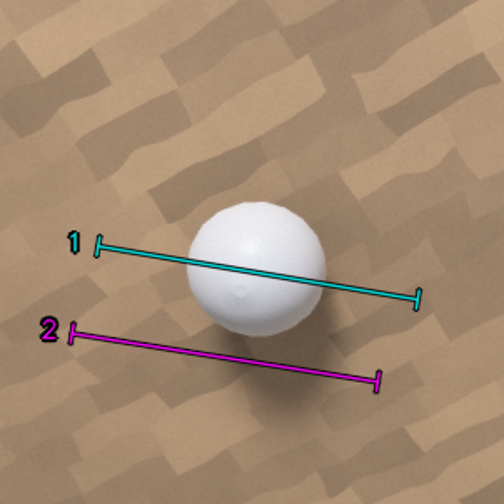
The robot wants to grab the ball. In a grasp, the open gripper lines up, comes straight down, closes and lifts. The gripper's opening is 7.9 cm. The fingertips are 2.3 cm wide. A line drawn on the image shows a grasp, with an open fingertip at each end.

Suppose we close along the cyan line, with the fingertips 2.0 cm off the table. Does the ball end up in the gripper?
Yes.
